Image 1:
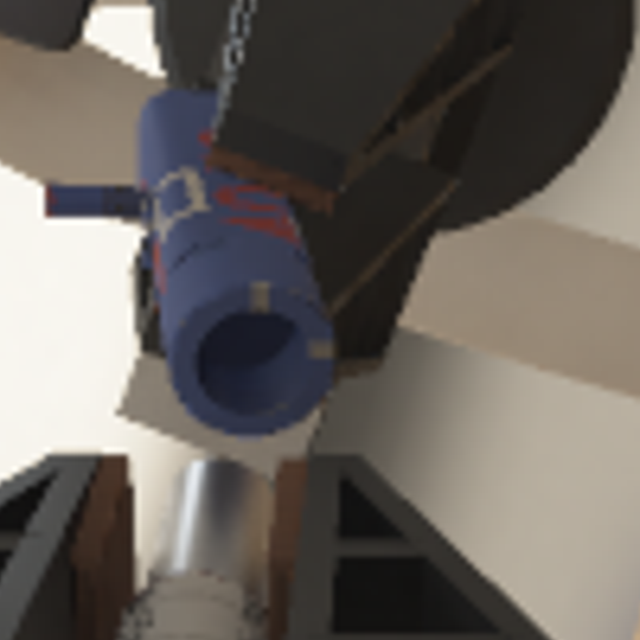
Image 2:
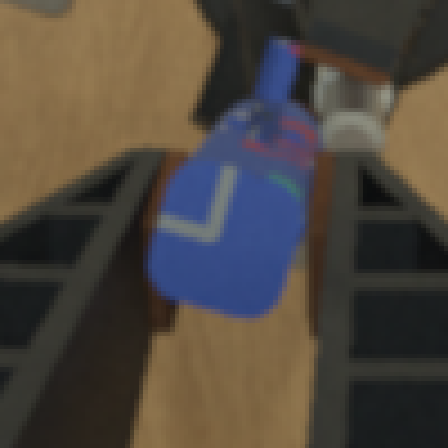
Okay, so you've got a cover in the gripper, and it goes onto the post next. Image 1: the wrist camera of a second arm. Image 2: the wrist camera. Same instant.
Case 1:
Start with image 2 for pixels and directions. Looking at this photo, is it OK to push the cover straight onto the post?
Not yet. Tilt the cover's rear end 9.8° away from the camera, pivoting on its leading end. Shift the cover 8.7 mm right. Then push it straight on.
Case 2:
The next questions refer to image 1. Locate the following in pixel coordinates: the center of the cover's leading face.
(253, 362)
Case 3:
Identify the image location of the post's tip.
(220, 500)
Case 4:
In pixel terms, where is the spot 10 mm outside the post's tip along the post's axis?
(230, 444)
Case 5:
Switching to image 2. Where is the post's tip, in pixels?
(350, 147)
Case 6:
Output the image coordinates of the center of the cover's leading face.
(268, 152)
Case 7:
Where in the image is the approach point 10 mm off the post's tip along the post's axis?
(349, 176)
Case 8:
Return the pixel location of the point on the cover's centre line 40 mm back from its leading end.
(236, 218)
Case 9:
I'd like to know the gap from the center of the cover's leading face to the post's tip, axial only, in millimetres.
4.9 mm
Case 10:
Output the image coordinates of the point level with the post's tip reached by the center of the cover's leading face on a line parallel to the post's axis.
(271, 138)
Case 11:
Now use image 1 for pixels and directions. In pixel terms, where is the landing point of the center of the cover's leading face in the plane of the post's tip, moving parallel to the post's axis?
(249, 388)
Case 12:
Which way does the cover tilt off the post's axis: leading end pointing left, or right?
Right
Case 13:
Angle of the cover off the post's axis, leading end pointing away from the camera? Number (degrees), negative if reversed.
1.5
